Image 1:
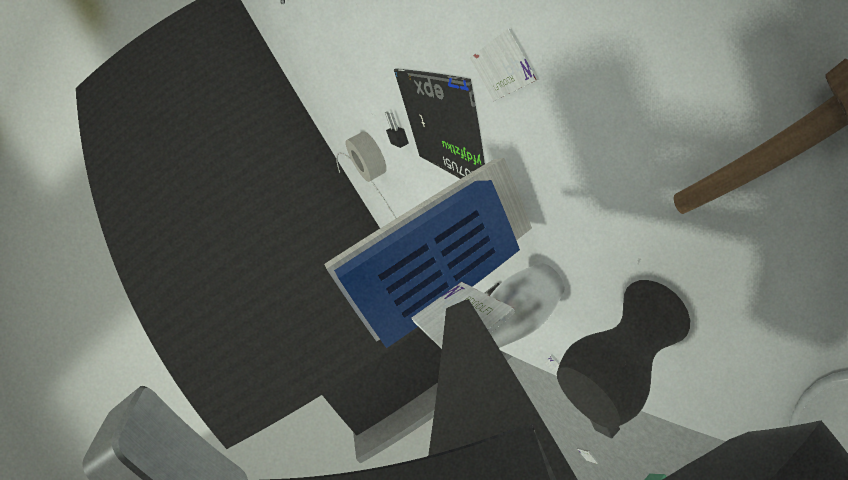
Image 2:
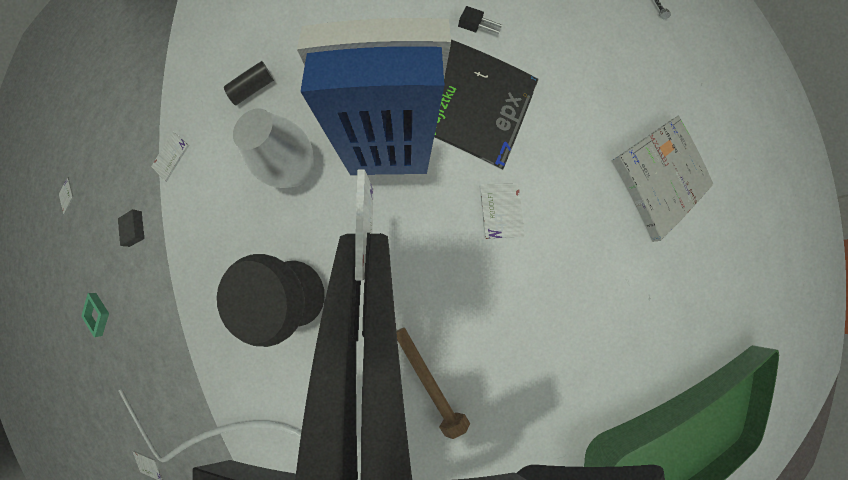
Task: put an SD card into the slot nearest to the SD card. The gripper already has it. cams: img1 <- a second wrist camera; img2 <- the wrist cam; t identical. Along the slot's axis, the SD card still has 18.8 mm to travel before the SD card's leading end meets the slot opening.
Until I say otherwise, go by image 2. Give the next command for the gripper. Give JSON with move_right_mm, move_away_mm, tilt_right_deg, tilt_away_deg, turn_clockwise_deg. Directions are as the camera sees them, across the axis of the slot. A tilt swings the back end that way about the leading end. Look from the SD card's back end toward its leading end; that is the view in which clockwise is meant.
{"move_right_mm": 0.0, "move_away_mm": 0.0, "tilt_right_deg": 1, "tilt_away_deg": -1, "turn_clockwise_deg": 0}
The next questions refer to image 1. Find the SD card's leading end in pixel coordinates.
[437, 301]
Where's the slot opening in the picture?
[419, 287]
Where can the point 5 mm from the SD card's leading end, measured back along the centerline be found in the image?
[443, 305]
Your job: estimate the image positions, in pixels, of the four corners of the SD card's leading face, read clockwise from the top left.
[411, 317], [461, 281], [463, 285], [413, 321]
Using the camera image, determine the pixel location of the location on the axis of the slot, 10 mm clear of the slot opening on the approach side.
[428, 294]
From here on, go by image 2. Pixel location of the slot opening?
[368, 128]
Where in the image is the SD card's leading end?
[366, 180]
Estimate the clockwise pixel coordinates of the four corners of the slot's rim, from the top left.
[358, 111], [368, 111], [375, 142], [368, 142]
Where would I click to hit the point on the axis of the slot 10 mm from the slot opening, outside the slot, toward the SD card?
[367, 154]
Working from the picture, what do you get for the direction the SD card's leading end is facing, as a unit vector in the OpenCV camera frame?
[0.00, -1.00, 0.07]
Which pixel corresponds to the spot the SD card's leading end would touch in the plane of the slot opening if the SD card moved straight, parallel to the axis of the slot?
[367, 128]
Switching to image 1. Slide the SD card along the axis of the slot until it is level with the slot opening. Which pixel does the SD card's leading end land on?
[419, 287]
